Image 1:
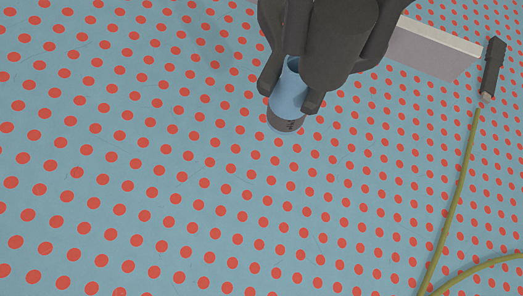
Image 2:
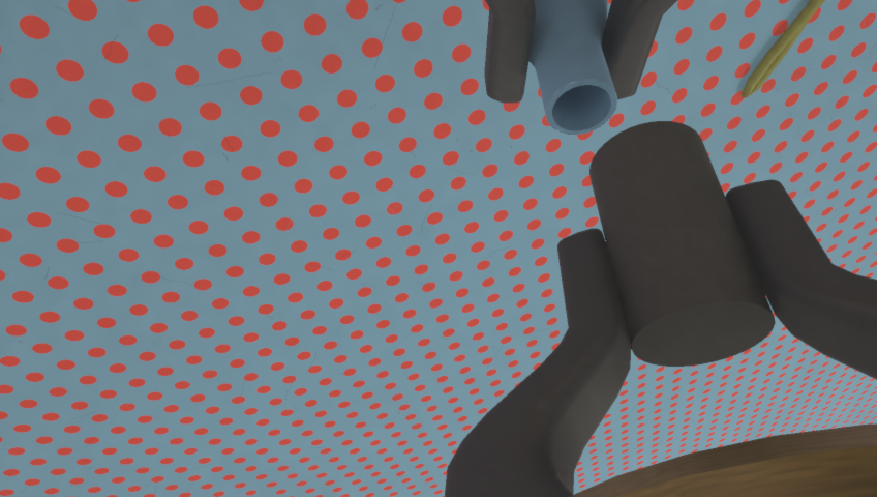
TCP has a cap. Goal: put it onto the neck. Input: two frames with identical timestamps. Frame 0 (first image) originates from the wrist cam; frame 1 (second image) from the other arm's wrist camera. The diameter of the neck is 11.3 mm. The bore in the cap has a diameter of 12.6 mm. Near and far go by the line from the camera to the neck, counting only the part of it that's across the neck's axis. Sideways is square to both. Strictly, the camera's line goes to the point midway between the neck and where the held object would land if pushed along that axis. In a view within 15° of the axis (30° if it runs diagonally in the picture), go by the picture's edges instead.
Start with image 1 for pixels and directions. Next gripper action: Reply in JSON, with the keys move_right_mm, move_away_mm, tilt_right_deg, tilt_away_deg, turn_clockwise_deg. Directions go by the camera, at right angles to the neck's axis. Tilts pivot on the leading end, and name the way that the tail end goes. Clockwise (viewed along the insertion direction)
{"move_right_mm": -8.8, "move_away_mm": 5.2, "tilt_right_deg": 0, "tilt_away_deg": 1, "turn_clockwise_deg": 0}
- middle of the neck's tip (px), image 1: (299, 62)
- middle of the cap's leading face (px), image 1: (323, 69)
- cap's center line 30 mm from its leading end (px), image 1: (345, 9)
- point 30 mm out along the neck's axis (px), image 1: (314, 5)
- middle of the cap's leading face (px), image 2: (645, 161)
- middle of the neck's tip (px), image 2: (581, 108)
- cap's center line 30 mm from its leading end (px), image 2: (699, 331)
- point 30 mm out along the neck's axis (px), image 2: (623, 262)
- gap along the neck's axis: 7.9 mm
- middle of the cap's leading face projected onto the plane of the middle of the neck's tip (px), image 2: (633, 127)
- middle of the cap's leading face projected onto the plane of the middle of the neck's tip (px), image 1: (318, 81)

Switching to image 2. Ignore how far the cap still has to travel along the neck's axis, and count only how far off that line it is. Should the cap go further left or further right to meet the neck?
left

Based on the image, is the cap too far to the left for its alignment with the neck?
No

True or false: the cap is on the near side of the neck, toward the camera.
False

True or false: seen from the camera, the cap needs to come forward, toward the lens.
True
